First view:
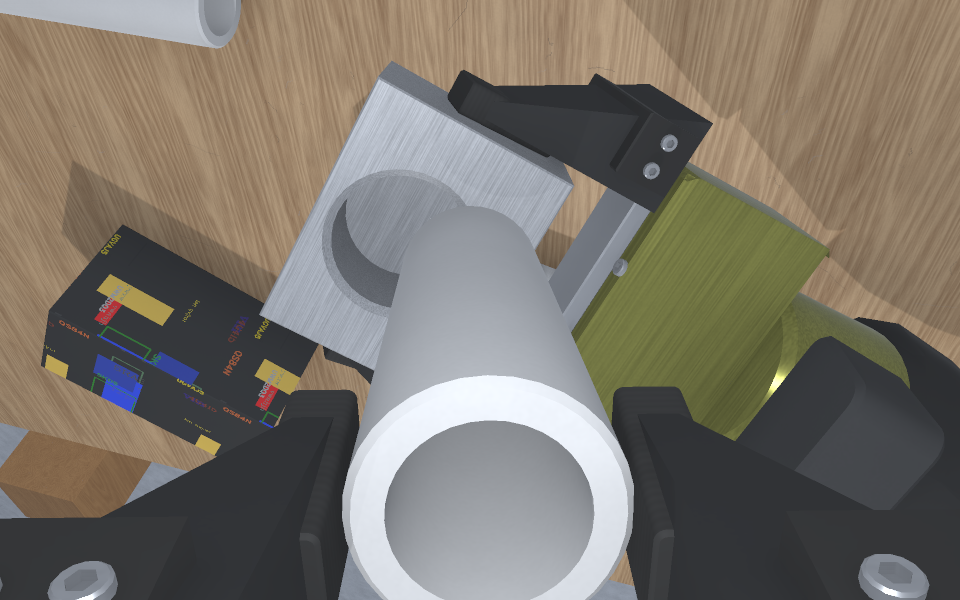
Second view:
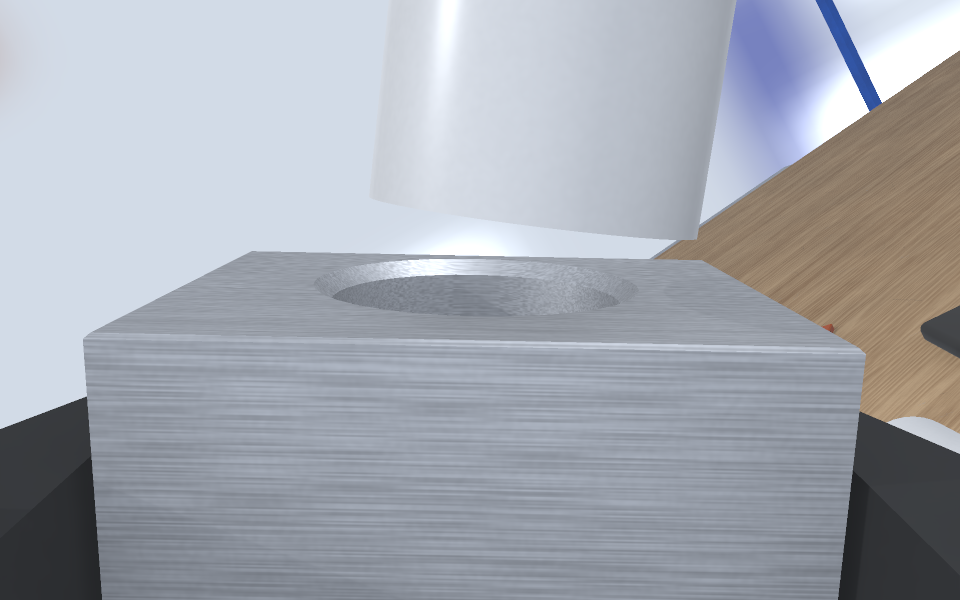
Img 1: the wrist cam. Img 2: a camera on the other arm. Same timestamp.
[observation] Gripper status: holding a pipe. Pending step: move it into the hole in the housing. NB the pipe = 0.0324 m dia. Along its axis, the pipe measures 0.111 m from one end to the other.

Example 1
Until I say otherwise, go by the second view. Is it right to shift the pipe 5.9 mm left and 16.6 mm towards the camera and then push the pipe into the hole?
No. That move goes the wrong way. Swing the pipe's rear end 6° left and 2° towards the camera, pivoting on its leading end. Move the pipe 5.9 mm left and 16.6 mm away from the camera. Then guide it straight in.
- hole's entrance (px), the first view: [400, 246]
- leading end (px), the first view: [470, 273]
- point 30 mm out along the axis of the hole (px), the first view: [389, 290]
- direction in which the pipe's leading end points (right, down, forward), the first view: [-0.03, -0.27, 0.96]
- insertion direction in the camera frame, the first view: [-0.01, -0.37, 0.93]
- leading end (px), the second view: [531, 215]
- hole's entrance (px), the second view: [476, 282]
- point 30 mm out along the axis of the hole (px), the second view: [481, 24]
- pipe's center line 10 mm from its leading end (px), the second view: [545, 113]
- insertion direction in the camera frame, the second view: [-0.02, 0.98, 0.19]
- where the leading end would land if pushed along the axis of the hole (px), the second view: [528, 311]
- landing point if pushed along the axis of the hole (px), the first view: [470, 259]
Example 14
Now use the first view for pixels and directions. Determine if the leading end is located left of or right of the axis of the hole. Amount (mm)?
17.6 mm right
